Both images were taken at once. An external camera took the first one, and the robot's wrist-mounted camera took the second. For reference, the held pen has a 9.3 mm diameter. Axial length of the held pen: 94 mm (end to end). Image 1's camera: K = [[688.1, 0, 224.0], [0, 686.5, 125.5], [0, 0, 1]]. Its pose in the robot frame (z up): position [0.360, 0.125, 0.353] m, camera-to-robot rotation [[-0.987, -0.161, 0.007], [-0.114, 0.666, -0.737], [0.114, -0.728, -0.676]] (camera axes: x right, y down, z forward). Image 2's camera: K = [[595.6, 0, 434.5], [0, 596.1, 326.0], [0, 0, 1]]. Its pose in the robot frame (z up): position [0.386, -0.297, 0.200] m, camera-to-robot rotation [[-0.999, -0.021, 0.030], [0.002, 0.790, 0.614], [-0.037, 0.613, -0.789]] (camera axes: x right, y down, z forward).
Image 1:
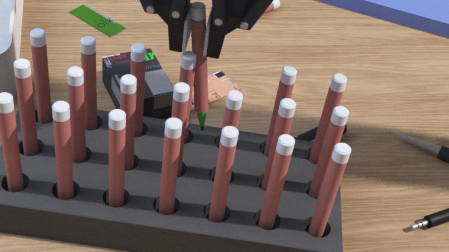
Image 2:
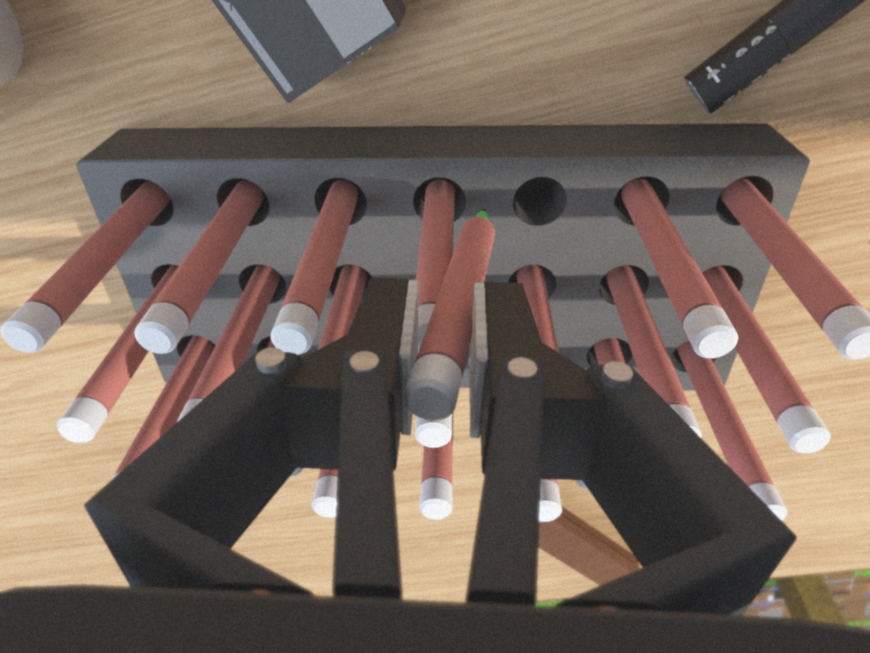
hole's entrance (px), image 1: [226, 142]
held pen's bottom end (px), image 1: [202, 130]
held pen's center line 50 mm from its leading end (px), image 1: [200, 67]
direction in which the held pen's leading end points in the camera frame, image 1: [0.01, 0.81, 0.59]
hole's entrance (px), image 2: [539, 201]
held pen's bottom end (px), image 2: [484, 209]
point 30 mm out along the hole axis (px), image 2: [550, 251]
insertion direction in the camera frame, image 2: [0.04, -0.61, 0.79]
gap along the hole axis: 6.8 mm
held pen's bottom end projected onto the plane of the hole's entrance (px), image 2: [484, 200]
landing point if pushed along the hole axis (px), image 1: [201, 137]
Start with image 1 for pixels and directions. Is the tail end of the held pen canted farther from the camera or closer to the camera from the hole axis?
farther
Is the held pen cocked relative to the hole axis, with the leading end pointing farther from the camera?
no
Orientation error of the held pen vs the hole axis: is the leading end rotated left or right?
right
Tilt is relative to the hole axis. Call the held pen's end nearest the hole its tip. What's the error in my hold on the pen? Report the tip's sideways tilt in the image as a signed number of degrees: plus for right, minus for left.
7.6°
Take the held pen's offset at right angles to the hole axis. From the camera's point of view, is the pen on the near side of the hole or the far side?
The far side.
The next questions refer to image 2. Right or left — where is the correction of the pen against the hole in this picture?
Right
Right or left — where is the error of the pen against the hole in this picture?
Left
